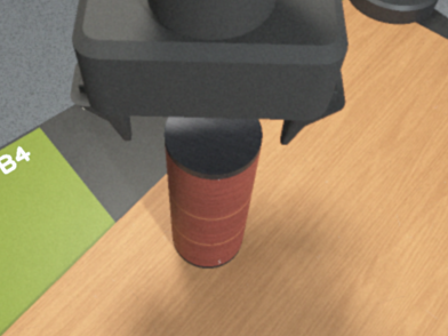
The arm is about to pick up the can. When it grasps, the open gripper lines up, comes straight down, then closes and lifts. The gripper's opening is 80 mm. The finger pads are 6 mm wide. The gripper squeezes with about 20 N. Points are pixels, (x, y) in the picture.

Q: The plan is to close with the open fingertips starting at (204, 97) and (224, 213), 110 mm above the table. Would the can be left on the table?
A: No
